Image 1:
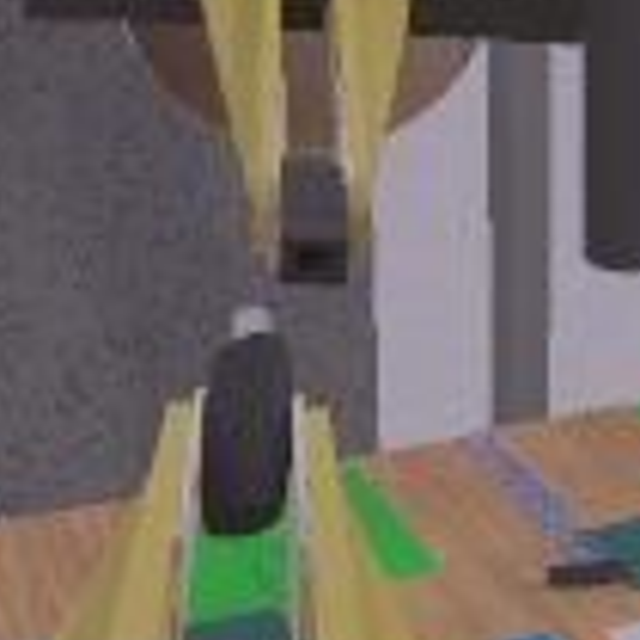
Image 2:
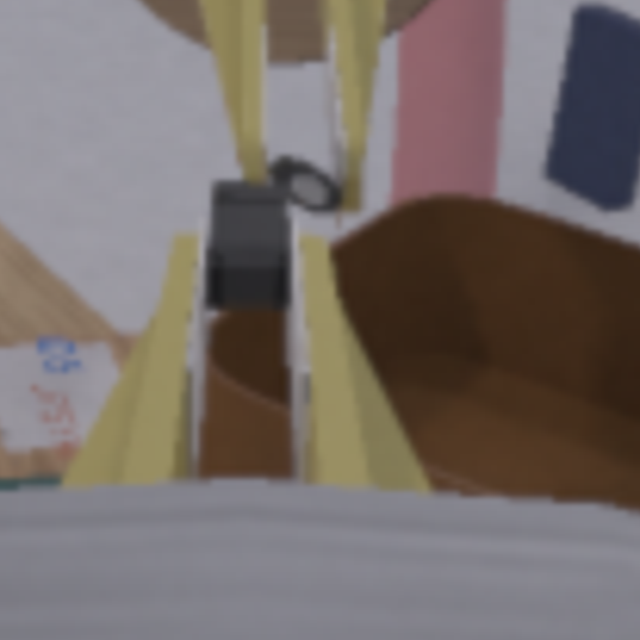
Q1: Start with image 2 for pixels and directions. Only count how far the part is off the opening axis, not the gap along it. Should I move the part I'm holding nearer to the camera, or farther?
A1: I should move it nearer.
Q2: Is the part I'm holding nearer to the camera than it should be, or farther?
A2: It's farther than it should be.
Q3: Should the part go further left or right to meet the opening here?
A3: left
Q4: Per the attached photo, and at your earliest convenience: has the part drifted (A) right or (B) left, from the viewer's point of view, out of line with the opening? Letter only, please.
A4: A
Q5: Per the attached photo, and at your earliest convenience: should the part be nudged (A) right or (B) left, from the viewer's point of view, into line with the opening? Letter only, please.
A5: B
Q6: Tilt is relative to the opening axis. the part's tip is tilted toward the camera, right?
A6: yes
